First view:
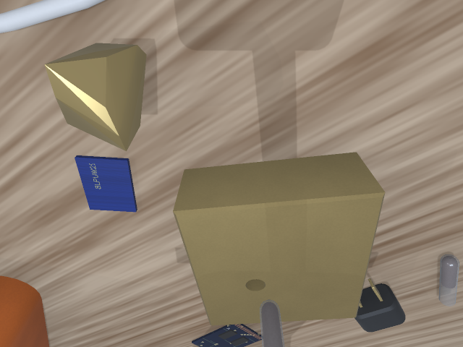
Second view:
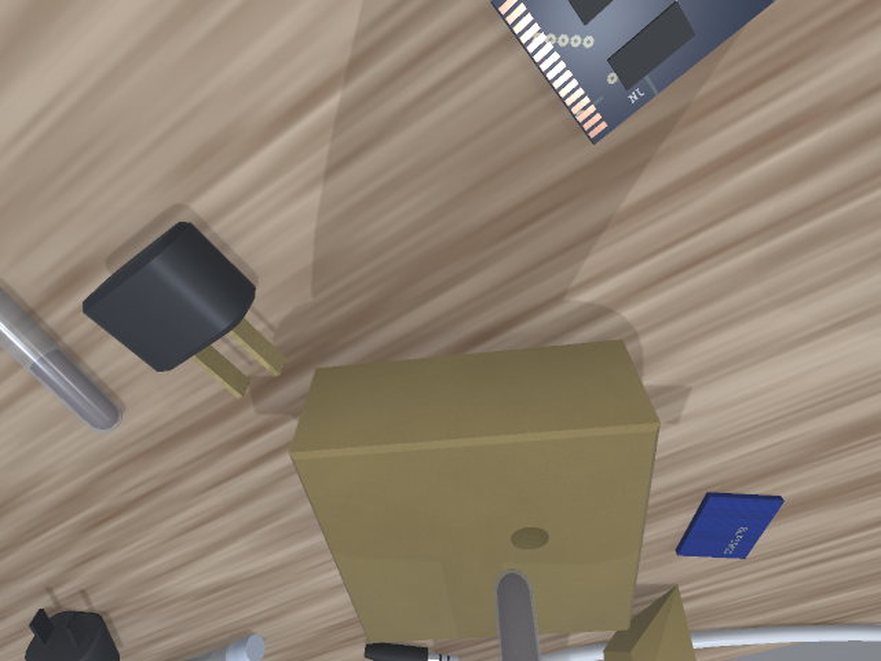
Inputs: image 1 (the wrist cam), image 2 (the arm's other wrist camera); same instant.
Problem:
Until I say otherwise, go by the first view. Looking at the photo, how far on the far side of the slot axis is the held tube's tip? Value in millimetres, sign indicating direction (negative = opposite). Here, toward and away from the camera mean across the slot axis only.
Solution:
0.0
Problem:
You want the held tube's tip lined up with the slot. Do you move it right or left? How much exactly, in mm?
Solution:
Left, 5.4 mm
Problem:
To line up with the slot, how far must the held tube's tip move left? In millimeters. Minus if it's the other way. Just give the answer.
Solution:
5.4
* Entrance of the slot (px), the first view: (255, 285)
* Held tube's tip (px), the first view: (268, 301)
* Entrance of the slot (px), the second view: (529, 538)
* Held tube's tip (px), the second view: (511, 572)
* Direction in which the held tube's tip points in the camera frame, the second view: [0.01, -0.57, 0.82]
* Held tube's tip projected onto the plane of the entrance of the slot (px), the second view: (507, 539)
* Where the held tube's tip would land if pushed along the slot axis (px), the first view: (266, 284)
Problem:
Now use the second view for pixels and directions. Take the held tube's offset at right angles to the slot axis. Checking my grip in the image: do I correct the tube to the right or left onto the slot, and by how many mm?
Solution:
Right, 5.4 mm
